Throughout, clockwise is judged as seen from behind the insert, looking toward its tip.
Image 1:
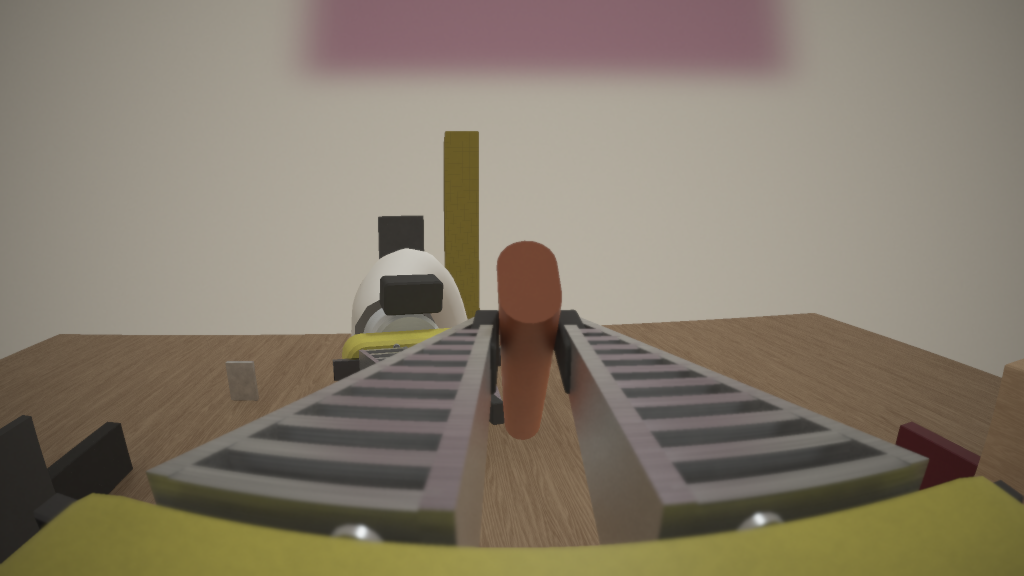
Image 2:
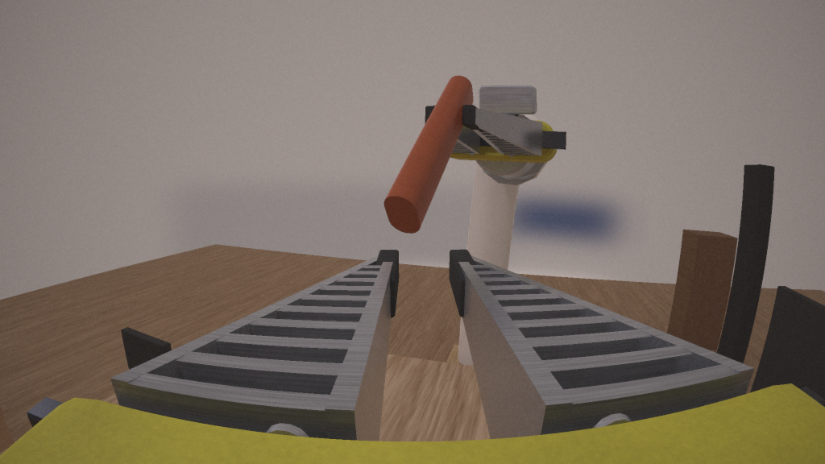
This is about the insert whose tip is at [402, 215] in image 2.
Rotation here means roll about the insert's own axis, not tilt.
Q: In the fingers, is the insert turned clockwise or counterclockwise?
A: counterclockwise
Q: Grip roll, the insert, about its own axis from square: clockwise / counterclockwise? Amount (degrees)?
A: 4.7 degrees counterclockwise
